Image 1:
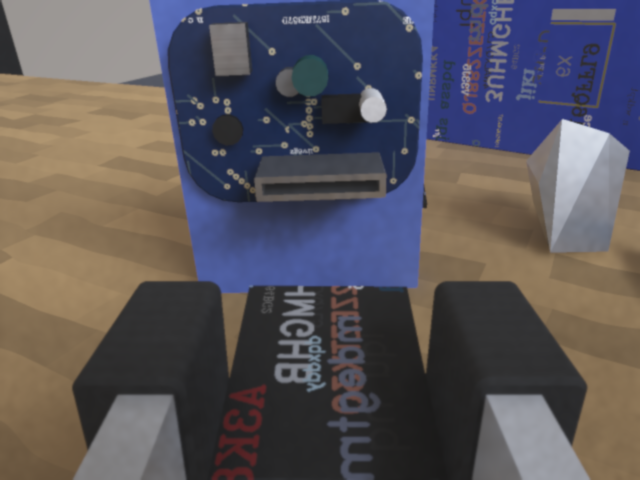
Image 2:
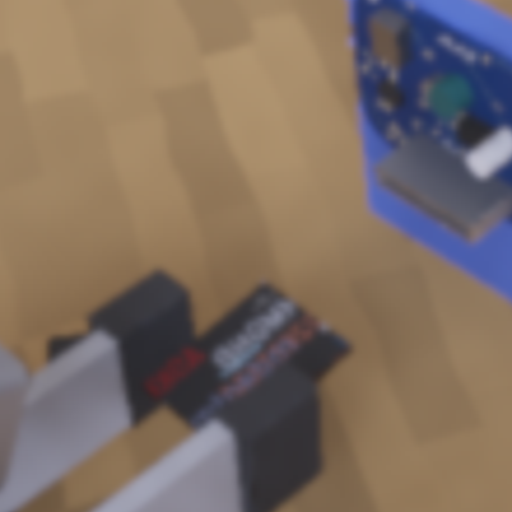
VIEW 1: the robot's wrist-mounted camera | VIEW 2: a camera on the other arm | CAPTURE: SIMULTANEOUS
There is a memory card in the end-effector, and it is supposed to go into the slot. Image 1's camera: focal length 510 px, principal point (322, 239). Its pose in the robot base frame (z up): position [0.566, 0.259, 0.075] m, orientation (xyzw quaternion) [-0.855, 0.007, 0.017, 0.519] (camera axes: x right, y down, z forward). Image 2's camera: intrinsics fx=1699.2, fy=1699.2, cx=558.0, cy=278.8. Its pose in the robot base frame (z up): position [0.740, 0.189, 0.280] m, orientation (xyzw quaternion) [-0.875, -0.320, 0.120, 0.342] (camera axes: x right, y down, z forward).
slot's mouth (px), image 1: (320, 187)
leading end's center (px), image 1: (328, 290)
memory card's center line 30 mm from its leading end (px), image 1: (327, 468)
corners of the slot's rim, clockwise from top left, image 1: (261, 183), (379, 179), (379, 191), (262, 195)
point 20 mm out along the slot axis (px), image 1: (319, 230)
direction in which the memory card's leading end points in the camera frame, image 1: [0.01, -0.53, 0.85]
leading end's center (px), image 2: (309, 314)
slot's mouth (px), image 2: (422, 204)
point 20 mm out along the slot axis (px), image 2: (352, 259)
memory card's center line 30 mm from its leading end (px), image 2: (193, 414)
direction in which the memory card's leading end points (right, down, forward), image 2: [0.65, -0.61, 0.45]
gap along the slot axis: 33.7 mm
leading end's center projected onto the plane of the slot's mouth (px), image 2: (427, 220)
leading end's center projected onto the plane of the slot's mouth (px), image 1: (327, 203)

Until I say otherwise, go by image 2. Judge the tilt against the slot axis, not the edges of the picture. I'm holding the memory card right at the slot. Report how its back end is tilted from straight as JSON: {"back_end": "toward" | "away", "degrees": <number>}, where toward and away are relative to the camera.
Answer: {"back_end": "away", "degrees": 4.2}

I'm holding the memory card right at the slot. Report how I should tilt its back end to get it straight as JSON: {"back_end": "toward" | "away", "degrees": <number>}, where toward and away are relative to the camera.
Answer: {"back_end": "toward", "degrees": 4.2}

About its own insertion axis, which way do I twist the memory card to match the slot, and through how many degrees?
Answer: Counterclockwise, through 2.1 degrees.

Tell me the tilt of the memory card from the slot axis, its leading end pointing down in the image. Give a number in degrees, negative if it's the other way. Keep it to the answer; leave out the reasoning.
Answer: -2.3

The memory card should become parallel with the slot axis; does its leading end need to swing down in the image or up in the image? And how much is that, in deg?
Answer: down, 2.3°

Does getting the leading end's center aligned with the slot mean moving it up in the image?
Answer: yes

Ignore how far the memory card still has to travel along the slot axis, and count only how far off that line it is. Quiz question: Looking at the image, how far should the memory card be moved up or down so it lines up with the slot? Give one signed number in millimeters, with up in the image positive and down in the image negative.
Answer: +3.2 mm

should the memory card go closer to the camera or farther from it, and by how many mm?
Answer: closer to the camera, 2.2 mm
